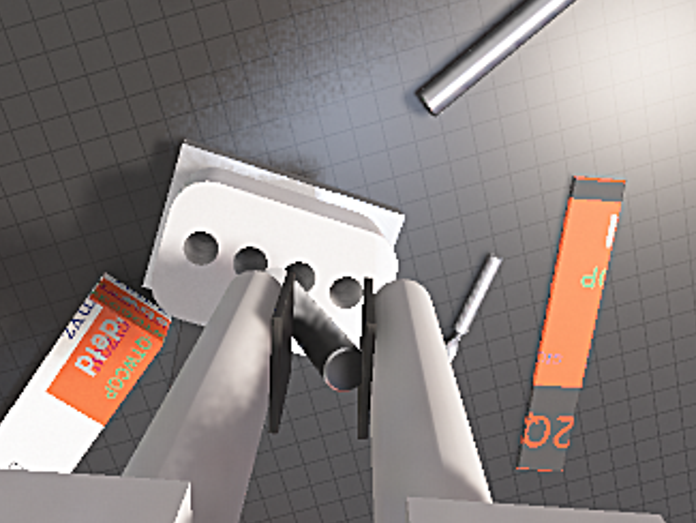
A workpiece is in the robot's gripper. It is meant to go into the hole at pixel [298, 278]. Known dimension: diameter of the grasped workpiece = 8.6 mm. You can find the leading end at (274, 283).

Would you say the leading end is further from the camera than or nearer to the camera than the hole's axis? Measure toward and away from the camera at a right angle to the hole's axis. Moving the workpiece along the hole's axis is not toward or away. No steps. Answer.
nearer
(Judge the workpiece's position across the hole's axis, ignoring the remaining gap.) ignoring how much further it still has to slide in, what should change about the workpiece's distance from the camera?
make it farther
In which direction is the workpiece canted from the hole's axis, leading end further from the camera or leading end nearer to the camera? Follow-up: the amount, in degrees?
nearer, 1°
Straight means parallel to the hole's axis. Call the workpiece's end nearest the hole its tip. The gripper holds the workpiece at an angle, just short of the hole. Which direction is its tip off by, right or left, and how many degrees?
Left, 12 degrees
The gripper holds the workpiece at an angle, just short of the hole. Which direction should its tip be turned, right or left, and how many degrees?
Right, 12 degrees
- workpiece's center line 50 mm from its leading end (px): (336, 357)
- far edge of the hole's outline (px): (300, 294)
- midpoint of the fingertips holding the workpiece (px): (327, 324)
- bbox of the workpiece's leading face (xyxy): [259, 268, 290, 298]
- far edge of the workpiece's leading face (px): (276, 298)
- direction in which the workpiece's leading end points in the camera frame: [-0.27, -0.31, 0.91]
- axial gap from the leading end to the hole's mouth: 0.010 m
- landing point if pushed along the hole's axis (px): (274, 272)
